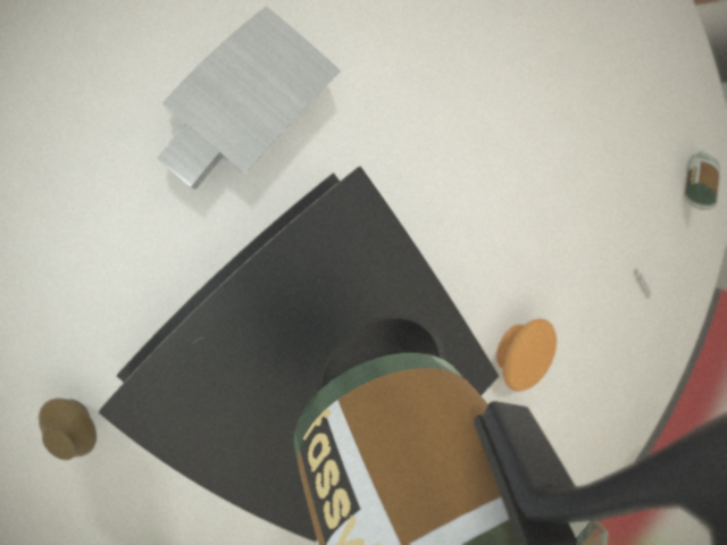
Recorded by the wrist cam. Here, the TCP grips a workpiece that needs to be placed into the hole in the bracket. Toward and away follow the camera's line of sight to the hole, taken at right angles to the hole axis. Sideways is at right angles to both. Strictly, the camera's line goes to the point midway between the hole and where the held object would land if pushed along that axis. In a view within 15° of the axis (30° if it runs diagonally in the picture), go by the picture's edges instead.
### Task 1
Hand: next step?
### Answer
Tilt the workpiece's rear end 8° to the right and 4° nearer to the camera, pivoting on its leading end. Shift the workpiece 8.0 mm to the right and 14.4 mm further from the camera. Then guide it straight in.
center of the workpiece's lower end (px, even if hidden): [382, 423]
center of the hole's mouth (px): [386, 381]
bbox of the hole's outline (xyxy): [323, 320, 441, 435]
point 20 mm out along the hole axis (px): [420, 415]
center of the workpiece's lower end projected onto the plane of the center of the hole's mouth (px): [340, 370]
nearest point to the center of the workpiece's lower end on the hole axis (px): [436, 431]
